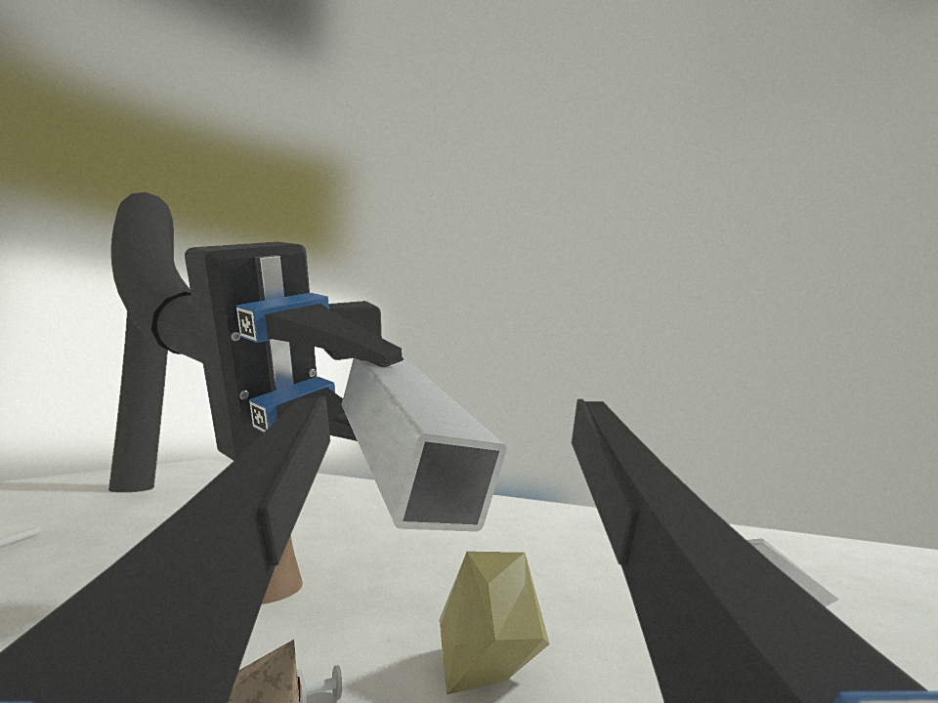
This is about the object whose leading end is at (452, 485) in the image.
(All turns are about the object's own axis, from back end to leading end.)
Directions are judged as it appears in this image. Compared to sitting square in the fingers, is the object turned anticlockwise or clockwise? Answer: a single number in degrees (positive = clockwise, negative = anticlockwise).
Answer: 17.9
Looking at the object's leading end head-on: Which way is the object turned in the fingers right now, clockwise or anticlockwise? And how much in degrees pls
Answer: 17.9° clockwise
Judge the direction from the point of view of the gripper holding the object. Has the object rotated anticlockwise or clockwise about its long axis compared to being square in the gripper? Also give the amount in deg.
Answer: 17.9° anticlockwise
